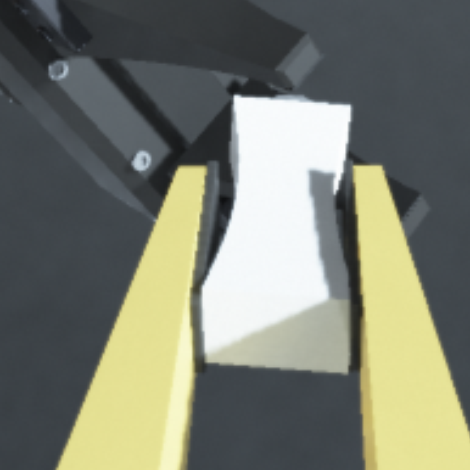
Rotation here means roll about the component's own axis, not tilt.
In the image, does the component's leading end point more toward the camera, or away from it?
Away

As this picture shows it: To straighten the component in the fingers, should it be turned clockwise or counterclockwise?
Counterclockwise

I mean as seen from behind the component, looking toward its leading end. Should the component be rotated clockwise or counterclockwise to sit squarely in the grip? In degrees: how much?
5° counterclockwise
